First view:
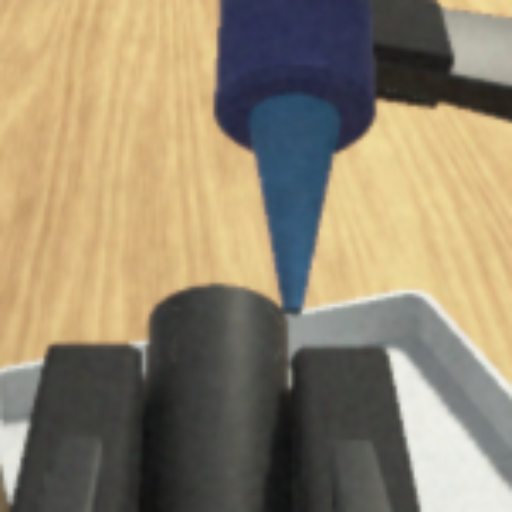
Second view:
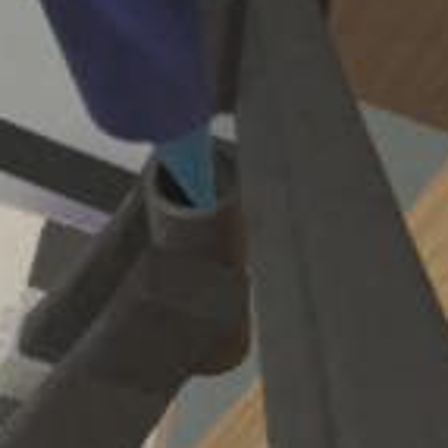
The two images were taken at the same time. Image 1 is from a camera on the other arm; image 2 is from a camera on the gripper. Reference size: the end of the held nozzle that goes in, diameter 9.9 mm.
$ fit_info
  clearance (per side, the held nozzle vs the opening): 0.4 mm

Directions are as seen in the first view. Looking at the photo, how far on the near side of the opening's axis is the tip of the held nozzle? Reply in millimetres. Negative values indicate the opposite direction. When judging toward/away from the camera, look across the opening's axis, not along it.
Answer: -2.8
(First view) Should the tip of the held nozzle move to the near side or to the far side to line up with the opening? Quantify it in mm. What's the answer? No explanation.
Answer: near side, 2.8 mm
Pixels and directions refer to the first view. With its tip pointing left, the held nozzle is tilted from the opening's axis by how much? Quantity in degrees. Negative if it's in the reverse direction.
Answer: +2.0
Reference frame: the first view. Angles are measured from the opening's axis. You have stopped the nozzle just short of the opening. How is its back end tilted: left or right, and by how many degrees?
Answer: Right, 2.0°
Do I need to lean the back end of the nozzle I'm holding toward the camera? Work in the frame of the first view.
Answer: No.
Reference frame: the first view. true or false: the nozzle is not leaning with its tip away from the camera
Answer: false
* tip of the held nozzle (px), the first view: (292, 311)
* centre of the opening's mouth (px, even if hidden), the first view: (217, 323)
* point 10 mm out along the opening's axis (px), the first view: (218, 239)
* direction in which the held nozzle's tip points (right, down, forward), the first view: [-0.04, 0.88, -0.47]
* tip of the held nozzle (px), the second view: (206, 205)
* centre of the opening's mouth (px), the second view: (194, 175)
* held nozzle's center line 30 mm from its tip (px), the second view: (146, 41)
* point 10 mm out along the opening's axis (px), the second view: (190, 125)
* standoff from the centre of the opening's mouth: 3.2 mm
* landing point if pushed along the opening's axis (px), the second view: (207, 220)
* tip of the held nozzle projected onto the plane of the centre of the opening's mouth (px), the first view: (293, 338)
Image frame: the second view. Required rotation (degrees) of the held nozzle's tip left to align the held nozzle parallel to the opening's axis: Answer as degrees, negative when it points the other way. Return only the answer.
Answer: +9.3
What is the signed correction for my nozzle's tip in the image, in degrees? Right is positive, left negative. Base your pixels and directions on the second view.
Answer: -9.3°
